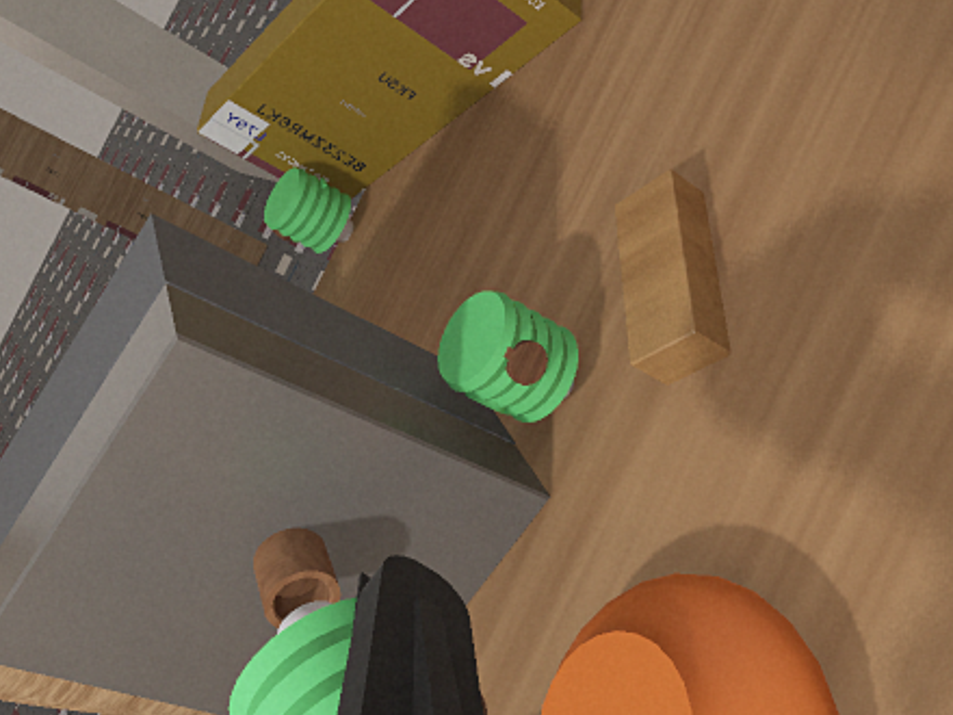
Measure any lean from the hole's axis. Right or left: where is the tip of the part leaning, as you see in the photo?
left
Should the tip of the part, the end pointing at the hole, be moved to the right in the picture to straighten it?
Yes
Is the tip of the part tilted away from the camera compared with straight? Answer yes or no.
no
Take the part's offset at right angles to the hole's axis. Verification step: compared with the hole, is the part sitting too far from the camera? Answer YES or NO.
NO
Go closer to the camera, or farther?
Farther.
